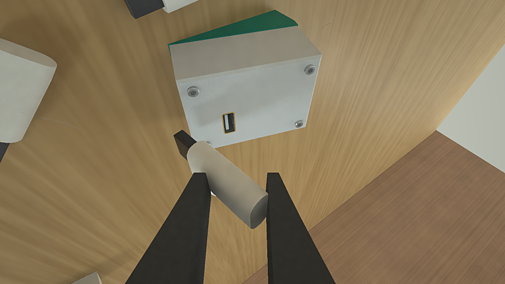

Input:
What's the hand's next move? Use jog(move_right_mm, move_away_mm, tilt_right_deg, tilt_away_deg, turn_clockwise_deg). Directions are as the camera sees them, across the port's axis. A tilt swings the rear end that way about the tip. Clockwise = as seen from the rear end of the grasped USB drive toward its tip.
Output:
jog(22.3, 6.5, -29, 1, 0)
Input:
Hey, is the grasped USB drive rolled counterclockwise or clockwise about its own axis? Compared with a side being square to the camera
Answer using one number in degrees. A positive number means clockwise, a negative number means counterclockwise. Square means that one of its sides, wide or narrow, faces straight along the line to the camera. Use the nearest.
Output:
20
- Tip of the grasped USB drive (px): x=181, y=141
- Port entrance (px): x=229, y=123
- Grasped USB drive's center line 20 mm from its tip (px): x=211, y=169
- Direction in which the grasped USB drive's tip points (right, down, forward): [-0.71, -0.51, 0.48]
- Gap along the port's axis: 10 mm
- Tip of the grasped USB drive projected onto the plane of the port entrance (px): x=178, y=124
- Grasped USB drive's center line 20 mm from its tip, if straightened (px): x=187, y=182
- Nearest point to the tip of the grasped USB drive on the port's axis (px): x=234, y=138
